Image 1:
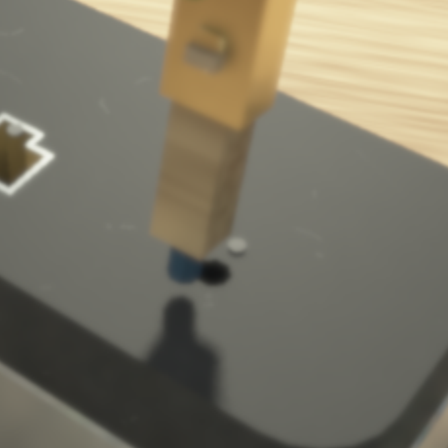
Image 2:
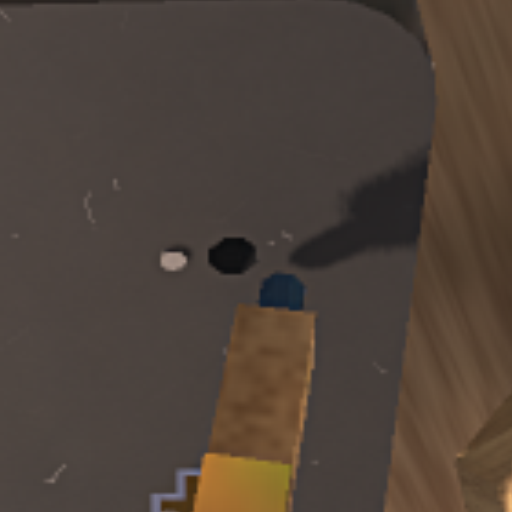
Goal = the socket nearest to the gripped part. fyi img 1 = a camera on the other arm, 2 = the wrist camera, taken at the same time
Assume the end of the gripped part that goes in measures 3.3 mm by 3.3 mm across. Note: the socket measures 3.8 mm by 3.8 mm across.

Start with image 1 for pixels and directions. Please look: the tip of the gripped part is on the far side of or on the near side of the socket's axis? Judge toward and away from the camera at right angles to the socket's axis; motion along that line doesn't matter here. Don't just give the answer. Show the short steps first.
Image 1: tip at (182, 274), socket at (213, 272)
Image 2: tip at (283, 287), socket at (233, 256)
Let g be the gap along the axis, d the offset away from image 1's camera, and s the offset to the right in image 1
s ≈ -3.2 mm
In image 1 it looks -0.5 mm out along the axis: 0.66 g + 0.75 d + 0.01 s = -0.5
In image 2 it looks 3.7 mm across the axis (right is positive): -0.9 d - 0.43 s = 3.7
Solving: g = 2.2 mm, d = -2.6 mm
Answer: near side
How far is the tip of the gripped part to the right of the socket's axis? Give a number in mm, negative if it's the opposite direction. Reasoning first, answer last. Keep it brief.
Tip at (182, 274), socket at (213, 272)
Gap along the axis ≈ 2.2 mm
Pushed straight in, it lands at (181, 288)
Its miss has a component of 29.9 px left
Scale that way ≈ 9.3 px/mm
Offset = 29.9 / 9.3 = 3.2 mm
Answer: -3.2
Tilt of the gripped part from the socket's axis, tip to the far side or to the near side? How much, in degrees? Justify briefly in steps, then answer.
Tip at (182, 274)
30 mm back along its center line: (231, 19)
If it were straight, that would be at (197, 49)
The difference has a component of 37.6 px to the far side
At about 6.94 px/mm, that's 37.6 / 6.94 = 5.4 mm
Its back end leans asin(5.4 / 30) = 10° that way, so its tip points to the near side
Answer: near side, 10°
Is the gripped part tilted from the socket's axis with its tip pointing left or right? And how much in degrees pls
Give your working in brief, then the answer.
Tip at (182, 274)
30 mm back along its center line: (231, 19)
If it were straight, that would be at (197, 49)
The difference has a component of 31.5 px right
At about 11.3 px/mm, that's 31.5 / 11.3 = 2.8 mm
Its back end leans asin(2.8 / 30) = 5° that way, so its tip points left
Answer: left, 5°
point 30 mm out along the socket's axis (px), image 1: (233, 53)
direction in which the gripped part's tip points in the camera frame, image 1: [-0.08, 0.78, 0.62]
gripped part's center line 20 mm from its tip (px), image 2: (249, 484)
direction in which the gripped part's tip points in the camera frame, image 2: [0.25, -0.65, 0.72]
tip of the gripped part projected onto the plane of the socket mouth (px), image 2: (281, 268)
